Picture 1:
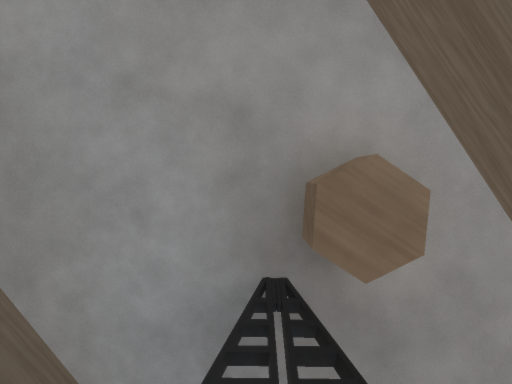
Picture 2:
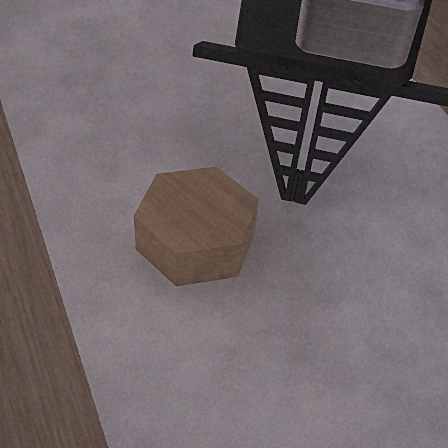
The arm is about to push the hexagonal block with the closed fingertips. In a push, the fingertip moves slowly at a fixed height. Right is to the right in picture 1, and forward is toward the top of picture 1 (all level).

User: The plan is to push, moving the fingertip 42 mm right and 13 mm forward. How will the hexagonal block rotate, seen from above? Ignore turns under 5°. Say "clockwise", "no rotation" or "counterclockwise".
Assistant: counterclockwise

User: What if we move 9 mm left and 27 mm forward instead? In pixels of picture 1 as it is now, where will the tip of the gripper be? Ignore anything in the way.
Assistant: [258, 234]
